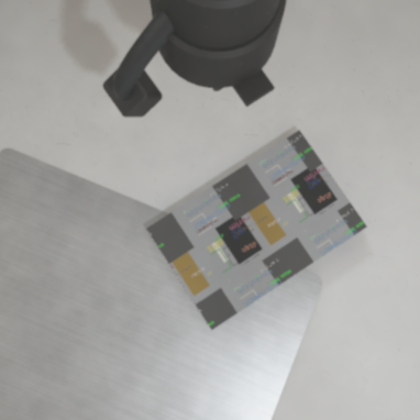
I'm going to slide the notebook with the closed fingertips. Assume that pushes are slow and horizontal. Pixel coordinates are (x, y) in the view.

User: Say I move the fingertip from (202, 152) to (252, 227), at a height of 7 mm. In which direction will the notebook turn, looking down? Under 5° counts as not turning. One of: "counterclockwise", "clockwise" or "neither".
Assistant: neither
